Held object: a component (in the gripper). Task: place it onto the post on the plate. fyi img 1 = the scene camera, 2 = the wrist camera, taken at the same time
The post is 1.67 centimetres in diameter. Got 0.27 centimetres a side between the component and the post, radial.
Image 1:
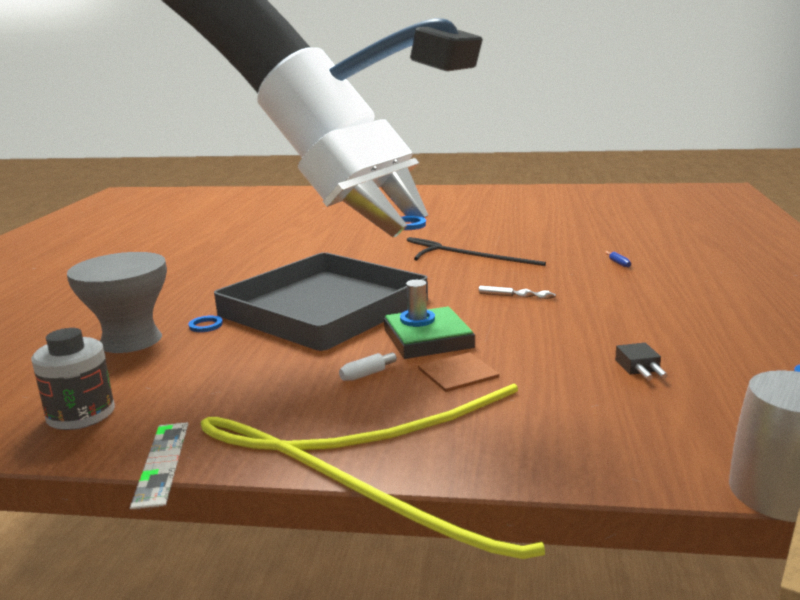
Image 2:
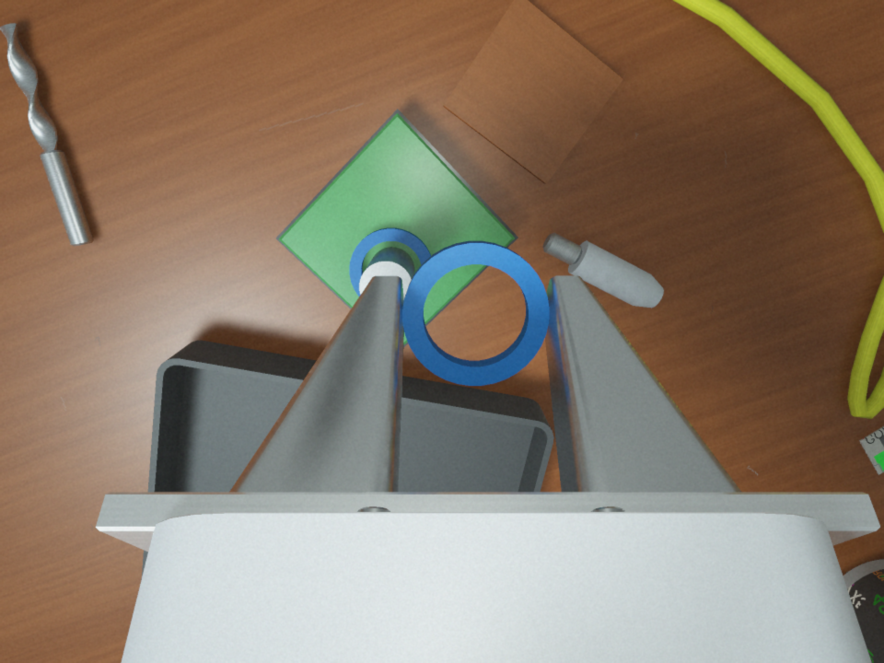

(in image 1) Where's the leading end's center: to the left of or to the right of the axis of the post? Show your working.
Leading end at (407, 225), post at (416, 282)
Gap along the axis ≈ 57.9 mm
Pushed straight on, it lands at (409, 292)
Its miss has a component of 6.8 px to the left
Scale that way ≈ 1.17 px/mm
Offset = 6.8 / 1.17 = 5.8 mm
Answer: left
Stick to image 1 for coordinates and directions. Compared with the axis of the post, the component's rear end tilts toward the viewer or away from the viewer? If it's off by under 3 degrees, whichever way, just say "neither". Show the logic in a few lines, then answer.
If it were straight, the component would be seen about 75° from end-on
It's seen about 76° from end-on
Its rear end leans 76 - 75 = 1° away from the viewer, so its leading end points toward the viewer
Answer: neither
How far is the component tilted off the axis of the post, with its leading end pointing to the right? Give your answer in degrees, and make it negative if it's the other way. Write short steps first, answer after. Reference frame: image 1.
Leading end at (407, 225)
10 mm back along its center line: (406, 213)
If it were straight, that would be at (406, 213)
The difference has a component of 0.2 px to the right
At about 1.24 px/mm, that's 0.2 / 1.24 = 0.2 mm
Its rear end leans asin(0.2 / 10) = 1° that way, so its leading end points to the left
Answer: -1
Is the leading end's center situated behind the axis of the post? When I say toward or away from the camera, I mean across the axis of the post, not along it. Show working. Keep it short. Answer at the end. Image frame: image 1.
Leading end at (407, 225), post at (416, 282)
Gap along the axis ≈ 57.9 mm
Pushed straight on, it lands at (409, 292)
Its miss has a component of 9.4 px toward the viewer
Scale that way ≈ 0.41 px/mm
Offset = 9.4 / 0.41 = 22.9 mm
Answer: no
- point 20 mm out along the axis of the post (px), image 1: (415, 261)
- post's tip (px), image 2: (386, 287)
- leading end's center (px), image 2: (474, 311)
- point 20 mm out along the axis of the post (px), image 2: (381, 301)
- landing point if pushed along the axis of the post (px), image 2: (459, 268)
